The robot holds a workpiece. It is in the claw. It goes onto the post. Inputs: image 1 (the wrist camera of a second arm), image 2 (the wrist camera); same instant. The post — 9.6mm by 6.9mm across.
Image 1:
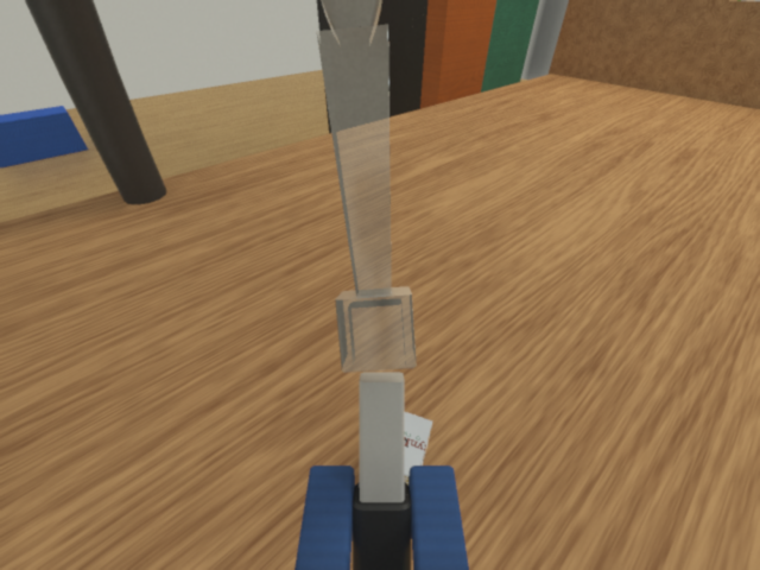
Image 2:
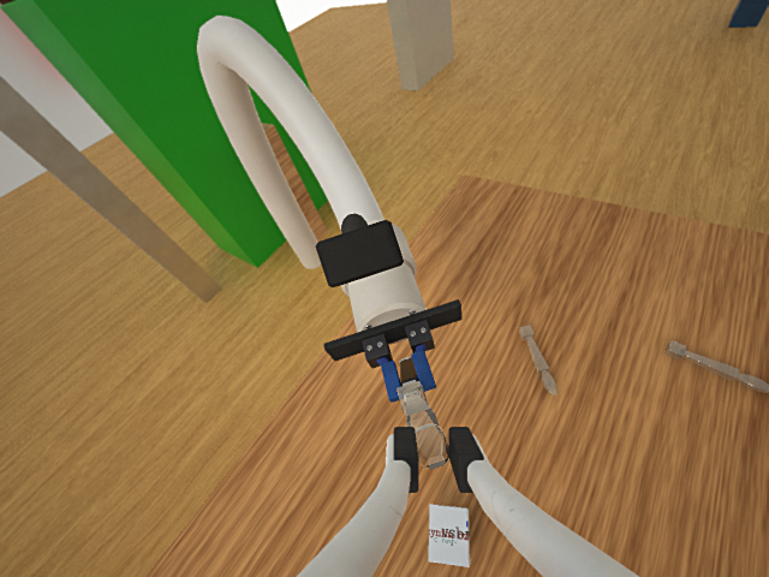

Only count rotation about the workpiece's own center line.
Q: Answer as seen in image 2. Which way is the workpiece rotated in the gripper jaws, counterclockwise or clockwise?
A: Counterclockwise
